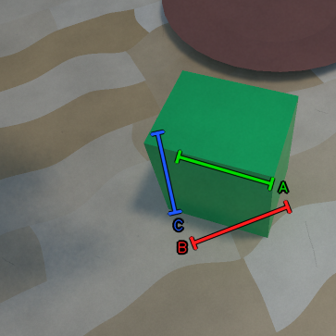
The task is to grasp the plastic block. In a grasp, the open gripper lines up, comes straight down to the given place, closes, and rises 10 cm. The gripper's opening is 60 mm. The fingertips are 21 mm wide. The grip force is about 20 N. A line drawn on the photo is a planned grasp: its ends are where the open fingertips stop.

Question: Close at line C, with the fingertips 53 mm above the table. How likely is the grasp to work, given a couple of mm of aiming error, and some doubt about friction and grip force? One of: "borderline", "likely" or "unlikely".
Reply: unlikely
